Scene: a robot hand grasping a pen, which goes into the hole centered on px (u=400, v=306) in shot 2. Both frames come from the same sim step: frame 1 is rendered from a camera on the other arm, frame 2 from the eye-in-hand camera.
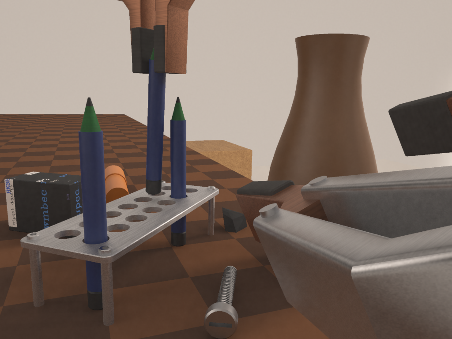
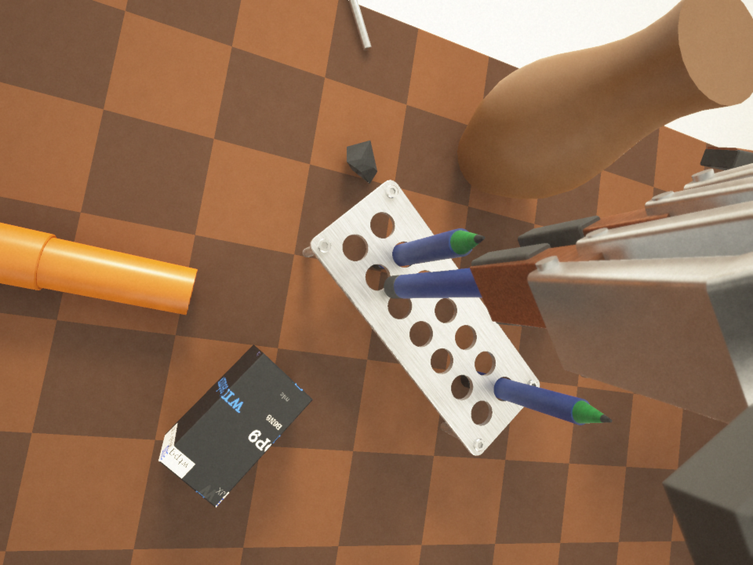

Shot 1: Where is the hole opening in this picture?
(143, 199)
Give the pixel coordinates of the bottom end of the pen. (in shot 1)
(153, 192)
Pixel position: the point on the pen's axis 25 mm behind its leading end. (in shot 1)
(154, 158)
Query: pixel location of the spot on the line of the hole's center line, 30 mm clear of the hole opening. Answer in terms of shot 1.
(142, 156)
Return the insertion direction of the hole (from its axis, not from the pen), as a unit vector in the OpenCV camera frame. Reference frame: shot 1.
[-0.02, 0.98, 0.20]
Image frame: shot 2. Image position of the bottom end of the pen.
(392, 287)
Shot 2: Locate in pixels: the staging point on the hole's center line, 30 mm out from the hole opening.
(427, 307)
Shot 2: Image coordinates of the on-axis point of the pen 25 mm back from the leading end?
(421, 285)
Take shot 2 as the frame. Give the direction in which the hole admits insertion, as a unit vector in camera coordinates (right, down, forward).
[-0.35, 0.04, 0.93]
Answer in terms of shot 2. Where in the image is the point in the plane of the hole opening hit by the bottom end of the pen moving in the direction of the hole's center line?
(390, 287)
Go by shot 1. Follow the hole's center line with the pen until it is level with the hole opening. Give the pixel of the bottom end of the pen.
(153, 196)
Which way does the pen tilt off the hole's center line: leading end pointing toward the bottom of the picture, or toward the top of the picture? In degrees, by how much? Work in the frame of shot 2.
0.3° down
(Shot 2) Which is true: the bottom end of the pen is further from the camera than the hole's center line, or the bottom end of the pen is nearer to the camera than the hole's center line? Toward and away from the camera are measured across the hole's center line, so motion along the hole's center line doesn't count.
Nearer
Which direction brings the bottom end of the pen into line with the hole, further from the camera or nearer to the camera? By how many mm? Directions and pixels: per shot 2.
4.9 mm further
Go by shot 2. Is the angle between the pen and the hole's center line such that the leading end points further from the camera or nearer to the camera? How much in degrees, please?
7.1° nearer
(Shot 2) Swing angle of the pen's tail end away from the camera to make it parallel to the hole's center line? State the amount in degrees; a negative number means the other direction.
-7.1
